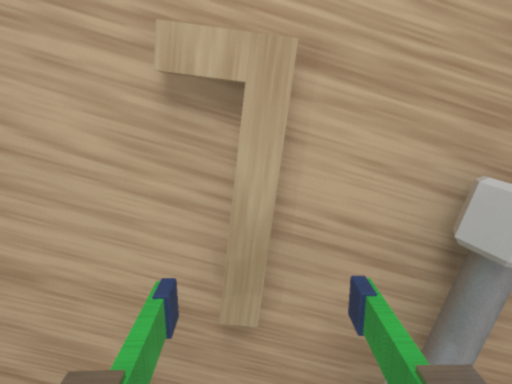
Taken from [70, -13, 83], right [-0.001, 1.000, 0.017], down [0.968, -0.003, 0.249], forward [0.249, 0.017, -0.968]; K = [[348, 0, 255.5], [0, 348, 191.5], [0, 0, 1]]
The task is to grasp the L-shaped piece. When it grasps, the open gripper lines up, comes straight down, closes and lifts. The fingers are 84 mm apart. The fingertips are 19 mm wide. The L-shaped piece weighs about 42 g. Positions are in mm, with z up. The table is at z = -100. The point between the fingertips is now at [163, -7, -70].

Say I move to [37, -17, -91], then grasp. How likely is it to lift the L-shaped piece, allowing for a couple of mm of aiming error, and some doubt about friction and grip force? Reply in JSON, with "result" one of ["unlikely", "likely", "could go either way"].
{"result": "could go either way"}

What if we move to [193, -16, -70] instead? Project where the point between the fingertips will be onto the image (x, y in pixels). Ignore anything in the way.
[245, 349]

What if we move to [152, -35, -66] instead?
[205, 281]

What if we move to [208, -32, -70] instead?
[215, 374]

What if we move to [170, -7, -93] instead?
[262, 284]
